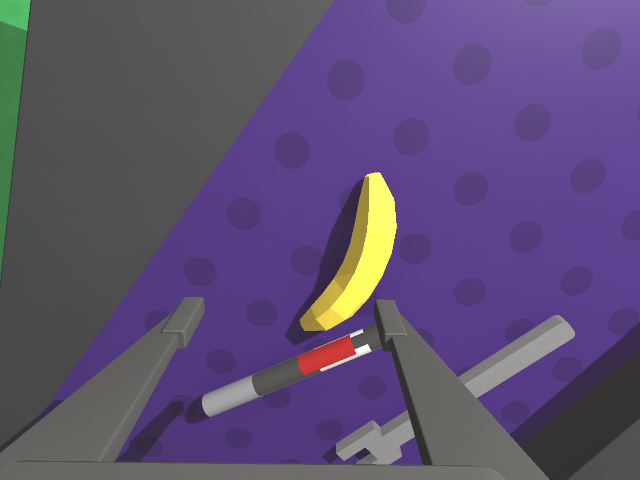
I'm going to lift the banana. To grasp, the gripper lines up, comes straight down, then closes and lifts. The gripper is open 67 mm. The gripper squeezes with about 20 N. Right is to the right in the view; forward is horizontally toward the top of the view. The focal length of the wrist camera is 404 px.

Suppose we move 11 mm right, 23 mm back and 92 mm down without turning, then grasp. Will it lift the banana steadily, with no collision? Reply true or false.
false

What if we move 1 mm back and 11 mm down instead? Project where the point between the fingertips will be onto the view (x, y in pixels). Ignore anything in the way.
(291, 295)

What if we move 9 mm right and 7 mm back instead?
(311, 320)

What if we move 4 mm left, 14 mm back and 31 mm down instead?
(286, 300)

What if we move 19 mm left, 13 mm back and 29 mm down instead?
(253, 301)
